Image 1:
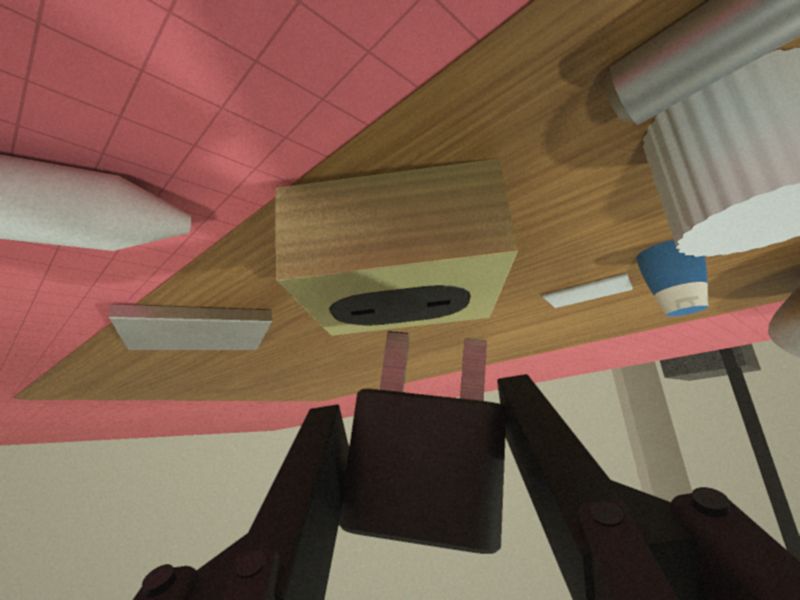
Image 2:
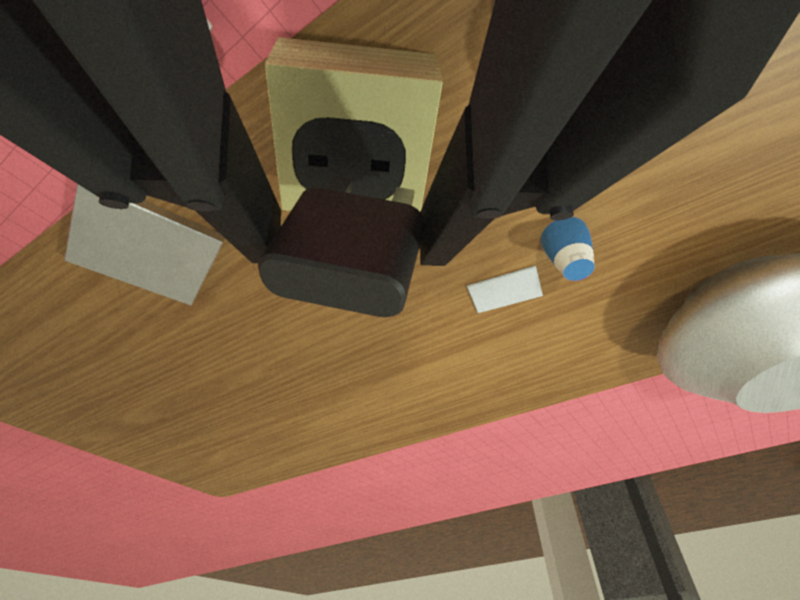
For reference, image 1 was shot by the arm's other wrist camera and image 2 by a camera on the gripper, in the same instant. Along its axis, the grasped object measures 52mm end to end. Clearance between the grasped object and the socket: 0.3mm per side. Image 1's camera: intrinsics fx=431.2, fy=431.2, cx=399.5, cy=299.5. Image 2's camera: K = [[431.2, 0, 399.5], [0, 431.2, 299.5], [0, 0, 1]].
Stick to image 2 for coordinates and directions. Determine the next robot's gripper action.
Swing the grasped object's rear end 12° right, pivoting on its tip. Move the grasped object 9.4 mm left and 2.9 mm to the near side. Then guide it straight in.
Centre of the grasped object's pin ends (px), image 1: [436, 336]
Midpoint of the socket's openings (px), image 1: [400, 307]
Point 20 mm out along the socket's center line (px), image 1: [407, 377]
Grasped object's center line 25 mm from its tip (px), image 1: [428, 426]
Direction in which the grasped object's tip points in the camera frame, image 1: [0.12, -0.95, 0.30]
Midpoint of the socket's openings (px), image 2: [349, 163]
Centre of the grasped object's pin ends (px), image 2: [374, 186]
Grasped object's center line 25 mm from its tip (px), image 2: [356, 229]
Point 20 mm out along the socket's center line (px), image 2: [345, 195]
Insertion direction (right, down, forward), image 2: [-0.02, -0.74, 0.68]
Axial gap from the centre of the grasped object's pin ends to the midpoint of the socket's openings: 8.8 mm
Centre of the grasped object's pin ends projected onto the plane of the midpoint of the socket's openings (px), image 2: [375, 173]
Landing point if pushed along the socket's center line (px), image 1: [432, 307]
